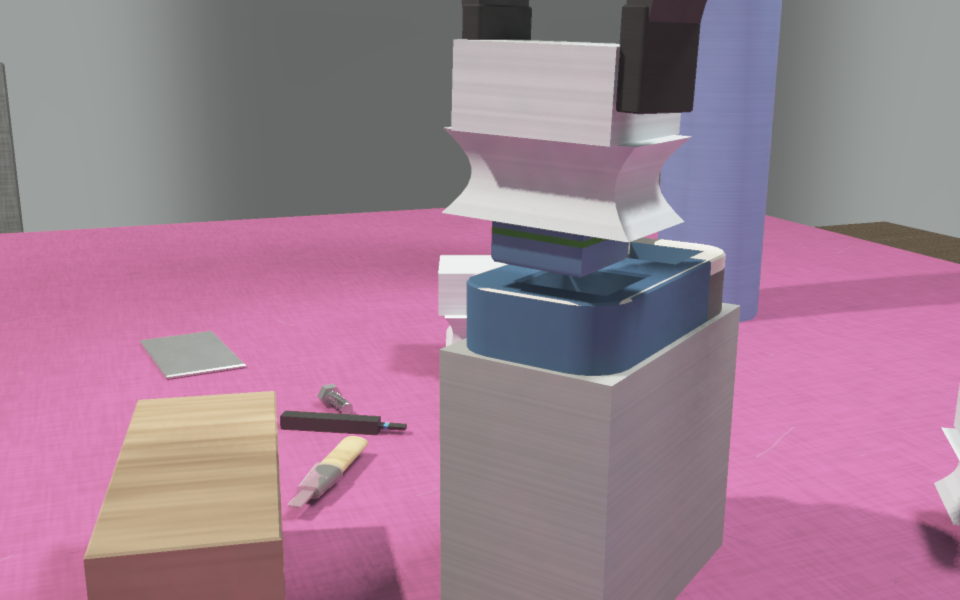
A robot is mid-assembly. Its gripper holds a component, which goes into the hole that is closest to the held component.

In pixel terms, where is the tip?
(560, 260)
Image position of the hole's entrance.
(583, 278)
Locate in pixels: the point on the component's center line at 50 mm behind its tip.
(571, 59)
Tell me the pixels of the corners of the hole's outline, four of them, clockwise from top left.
(516, 281), (564, 263), (647, 275), (604, 294)
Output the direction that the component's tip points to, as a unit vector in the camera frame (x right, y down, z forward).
[-0.03, 0.96, 0.27]
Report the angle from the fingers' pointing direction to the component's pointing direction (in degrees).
0 degrees
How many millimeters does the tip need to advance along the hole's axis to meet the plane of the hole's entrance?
7.2 mm
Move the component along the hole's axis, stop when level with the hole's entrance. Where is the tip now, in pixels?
(559, 288)
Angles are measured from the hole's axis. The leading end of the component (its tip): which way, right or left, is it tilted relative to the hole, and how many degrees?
Left, 2°
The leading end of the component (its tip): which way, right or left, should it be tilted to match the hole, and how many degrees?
Right, 2°
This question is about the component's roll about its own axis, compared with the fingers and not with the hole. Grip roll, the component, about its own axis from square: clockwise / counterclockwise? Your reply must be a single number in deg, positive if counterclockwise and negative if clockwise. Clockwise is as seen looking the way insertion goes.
+19
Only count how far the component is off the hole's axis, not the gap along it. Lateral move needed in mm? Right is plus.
6.1 mm
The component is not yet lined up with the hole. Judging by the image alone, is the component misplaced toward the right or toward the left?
Toward the left
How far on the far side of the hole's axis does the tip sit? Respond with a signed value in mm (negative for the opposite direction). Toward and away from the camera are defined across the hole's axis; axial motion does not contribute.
-11.9
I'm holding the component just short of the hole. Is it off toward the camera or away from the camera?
It's off toward the camera.
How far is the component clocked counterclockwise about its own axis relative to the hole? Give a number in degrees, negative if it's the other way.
0
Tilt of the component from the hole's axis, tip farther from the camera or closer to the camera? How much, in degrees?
farther, 1 degree
